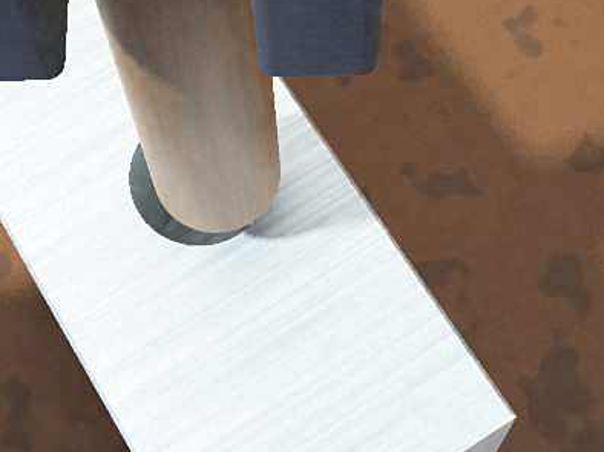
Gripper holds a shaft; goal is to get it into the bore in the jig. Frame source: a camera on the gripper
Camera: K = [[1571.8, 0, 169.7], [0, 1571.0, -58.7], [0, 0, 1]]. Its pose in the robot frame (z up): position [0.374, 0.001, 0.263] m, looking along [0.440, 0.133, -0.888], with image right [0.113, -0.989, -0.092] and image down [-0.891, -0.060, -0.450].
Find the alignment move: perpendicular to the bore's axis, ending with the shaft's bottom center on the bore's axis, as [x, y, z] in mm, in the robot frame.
[1.8, 2.8, 0.0]
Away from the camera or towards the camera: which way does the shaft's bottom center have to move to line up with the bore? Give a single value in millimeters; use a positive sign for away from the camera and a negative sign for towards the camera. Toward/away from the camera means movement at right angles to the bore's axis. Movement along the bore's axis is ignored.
3
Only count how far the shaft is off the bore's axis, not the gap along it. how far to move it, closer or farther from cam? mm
farther, 3 mm
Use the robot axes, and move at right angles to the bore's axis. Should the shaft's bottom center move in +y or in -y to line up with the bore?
+y
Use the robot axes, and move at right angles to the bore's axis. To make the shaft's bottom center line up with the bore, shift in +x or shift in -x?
+x
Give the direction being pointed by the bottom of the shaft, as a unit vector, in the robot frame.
[0.00, 0.00, -1.00]
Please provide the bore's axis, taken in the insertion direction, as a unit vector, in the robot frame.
[0.00, 0.00, -1.00]
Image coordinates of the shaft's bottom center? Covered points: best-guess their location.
(217, 175)
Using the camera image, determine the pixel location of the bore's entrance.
(200, 175)
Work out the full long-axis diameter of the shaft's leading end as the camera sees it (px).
94 px
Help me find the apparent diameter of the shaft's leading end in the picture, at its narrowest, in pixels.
89 px
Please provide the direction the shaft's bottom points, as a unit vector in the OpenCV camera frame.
[0.09, 0.45, 0.89]
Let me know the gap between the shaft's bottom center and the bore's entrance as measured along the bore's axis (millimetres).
6 mm
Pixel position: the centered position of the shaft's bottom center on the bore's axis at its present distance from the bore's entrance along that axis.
(196, 159)
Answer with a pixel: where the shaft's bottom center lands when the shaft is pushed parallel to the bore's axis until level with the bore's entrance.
(220, 191)
